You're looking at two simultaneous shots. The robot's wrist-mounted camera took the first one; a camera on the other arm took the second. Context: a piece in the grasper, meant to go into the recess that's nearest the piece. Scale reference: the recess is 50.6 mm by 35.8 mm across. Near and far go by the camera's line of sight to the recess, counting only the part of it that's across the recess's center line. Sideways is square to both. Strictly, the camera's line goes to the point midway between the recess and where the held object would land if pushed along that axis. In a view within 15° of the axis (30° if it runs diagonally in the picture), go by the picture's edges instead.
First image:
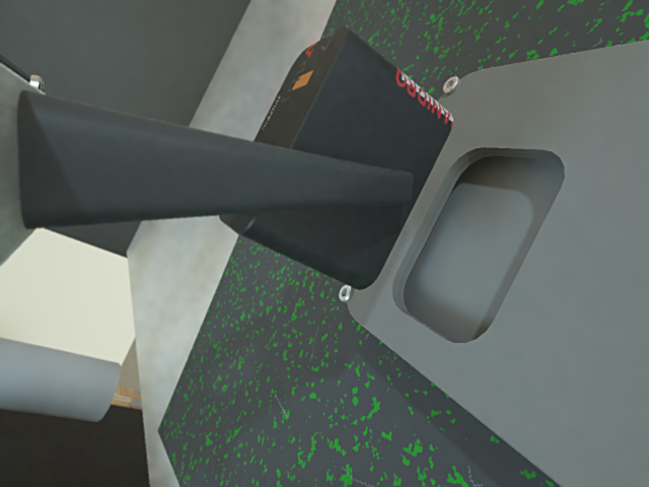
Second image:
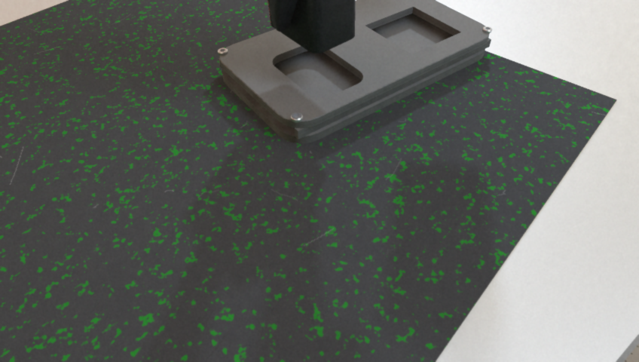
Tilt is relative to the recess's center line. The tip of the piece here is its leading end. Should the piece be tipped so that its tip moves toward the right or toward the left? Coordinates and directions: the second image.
Its tip should move toward the left.
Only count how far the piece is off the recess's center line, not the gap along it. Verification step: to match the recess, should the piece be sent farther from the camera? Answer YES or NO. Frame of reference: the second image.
YES
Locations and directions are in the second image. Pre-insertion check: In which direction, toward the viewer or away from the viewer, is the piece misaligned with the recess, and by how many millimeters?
Toward the viewer, 4 mm
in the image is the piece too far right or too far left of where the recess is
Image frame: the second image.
too far left
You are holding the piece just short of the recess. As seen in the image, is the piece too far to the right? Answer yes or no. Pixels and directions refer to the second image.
No
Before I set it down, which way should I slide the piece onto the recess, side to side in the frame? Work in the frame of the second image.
Right
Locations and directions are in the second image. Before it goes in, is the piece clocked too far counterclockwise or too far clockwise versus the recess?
counterclockwise
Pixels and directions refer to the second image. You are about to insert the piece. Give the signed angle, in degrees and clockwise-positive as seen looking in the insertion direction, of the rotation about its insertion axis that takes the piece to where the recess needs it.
+2°
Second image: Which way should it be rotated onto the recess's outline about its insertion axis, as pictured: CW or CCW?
CW
